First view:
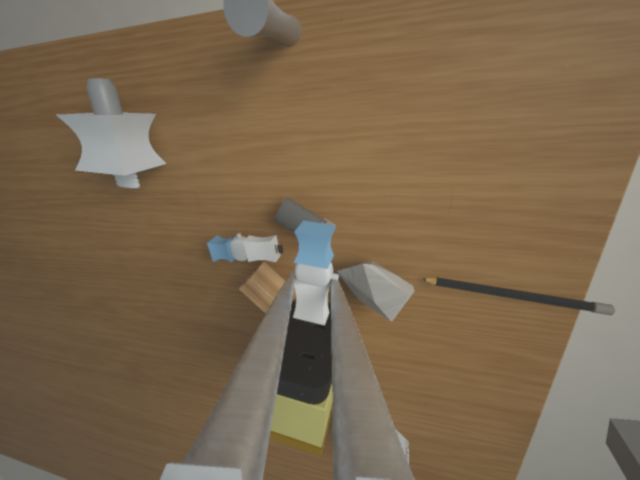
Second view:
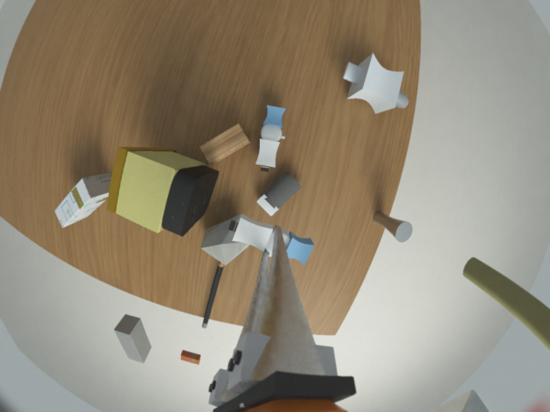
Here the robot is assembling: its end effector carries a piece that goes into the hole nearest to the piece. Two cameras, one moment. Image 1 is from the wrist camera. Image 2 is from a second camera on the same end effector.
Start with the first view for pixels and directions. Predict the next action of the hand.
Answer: It's lined up and straight, so guide it straight in.
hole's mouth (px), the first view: (308, 355)
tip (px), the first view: (310, 322)
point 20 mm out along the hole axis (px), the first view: (309, 333)
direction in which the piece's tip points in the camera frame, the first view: [-0.05, 0.89, 0.45]
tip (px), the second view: (230, 224)
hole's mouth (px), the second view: (194, 209)
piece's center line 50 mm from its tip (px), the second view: (291, 245)
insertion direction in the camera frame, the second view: [-0.93, -0.35, -0.13]
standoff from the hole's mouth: 29.7 mm
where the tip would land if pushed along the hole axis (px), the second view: (194, 210)
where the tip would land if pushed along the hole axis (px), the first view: (308, 355)
